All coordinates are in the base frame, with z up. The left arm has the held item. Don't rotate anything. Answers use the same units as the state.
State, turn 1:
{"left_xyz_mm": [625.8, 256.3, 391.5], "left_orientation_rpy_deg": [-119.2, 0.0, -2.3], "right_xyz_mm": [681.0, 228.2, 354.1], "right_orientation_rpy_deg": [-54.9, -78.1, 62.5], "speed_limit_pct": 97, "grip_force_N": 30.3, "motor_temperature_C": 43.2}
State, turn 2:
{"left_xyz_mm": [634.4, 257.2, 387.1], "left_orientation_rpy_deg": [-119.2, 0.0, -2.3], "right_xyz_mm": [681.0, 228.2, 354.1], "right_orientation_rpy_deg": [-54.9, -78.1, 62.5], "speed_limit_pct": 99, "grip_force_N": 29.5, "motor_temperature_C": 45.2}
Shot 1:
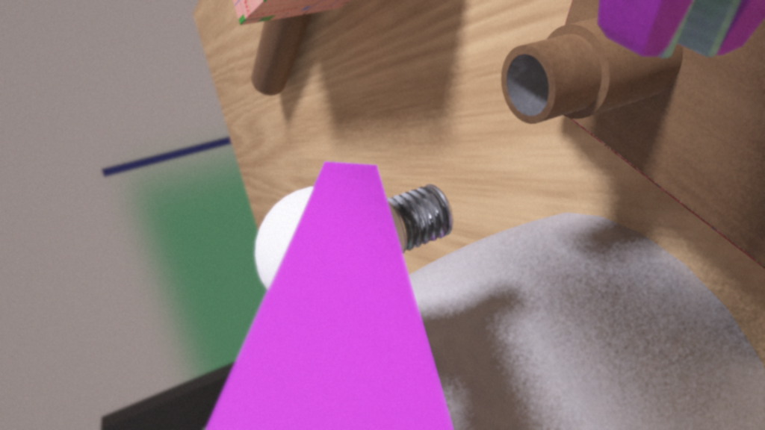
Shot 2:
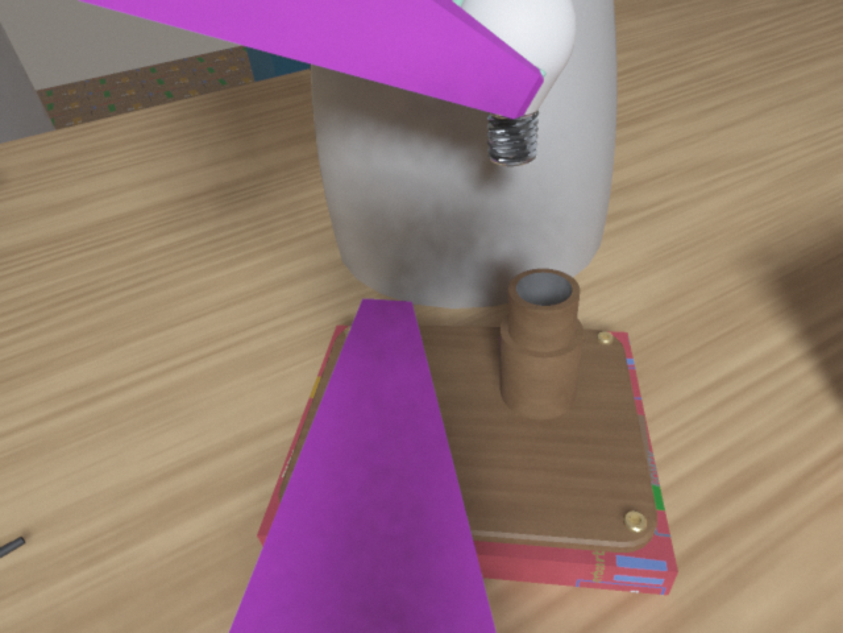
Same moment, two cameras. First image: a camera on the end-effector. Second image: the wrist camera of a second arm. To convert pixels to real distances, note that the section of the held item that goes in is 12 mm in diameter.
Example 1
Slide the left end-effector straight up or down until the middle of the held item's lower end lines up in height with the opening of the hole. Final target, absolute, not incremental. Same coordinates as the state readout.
[634.4, 257.2, 362.2]
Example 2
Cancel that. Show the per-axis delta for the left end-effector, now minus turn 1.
[8.6, 0.9, -4.4]
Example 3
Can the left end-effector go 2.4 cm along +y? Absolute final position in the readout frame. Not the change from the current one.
[634.4, 281.2, 387.1]
